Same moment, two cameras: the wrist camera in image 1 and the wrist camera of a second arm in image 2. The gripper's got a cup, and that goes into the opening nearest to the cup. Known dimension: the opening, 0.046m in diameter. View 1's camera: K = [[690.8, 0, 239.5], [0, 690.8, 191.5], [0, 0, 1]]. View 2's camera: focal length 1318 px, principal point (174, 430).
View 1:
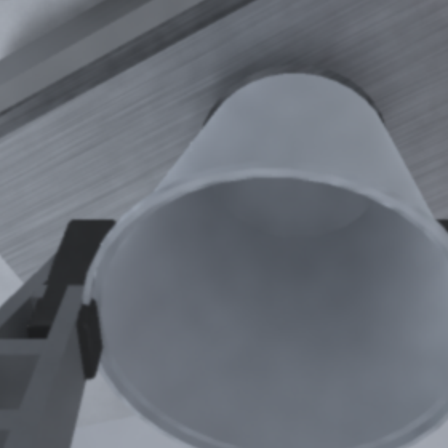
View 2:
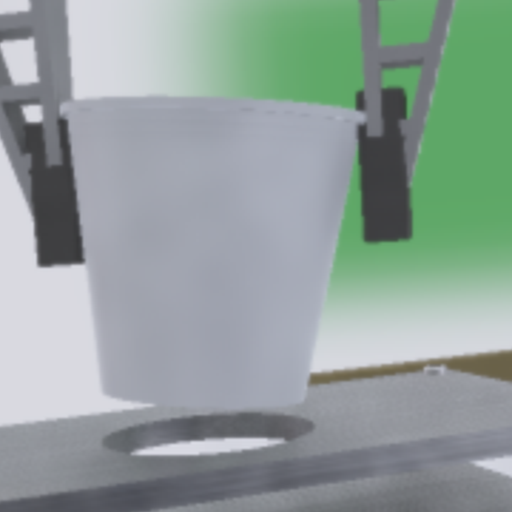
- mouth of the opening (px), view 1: (292, 156)
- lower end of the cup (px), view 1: (295, 162)
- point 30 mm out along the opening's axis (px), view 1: (302, 221)
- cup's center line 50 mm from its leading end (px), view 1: (281, 308)
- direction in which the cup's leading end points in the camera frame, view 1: [0.11, -0.52, 0.84]
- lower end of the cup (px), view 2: (202, 394)
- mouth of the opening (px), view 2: (207, 432)
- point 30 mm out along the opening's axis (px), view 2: (196, 292)
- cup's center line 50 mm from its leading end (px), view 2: (212, 153)
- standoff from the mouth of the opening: 9 mm
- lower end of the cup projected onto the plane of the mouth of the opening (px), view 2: (205, 435)
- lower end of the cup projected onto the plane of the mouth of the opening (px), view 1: (292, 145)
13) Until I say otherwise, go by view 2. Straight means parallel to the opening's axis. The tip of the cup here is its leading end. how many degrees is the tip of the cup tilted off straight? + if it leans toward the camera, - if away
+2°
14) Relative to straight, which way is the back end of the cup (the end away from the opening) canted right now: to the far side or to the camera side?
Far side
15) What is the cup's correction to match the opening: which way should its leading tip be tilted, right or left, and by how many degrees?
Right, 7 degrees
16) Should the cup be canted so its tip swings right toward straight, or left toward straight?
Right
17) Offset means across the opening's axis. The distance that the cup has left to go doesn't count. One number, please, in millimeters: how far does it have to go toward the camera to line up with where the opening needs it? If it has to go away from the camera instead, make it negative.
-3 mm
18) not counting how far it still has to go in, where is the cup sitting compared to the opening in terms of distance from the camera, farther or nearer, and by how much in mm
nearer, 3 mm
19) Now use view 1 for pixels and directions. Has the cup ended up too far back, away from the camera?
No
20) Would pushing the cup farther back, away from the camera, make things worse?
No
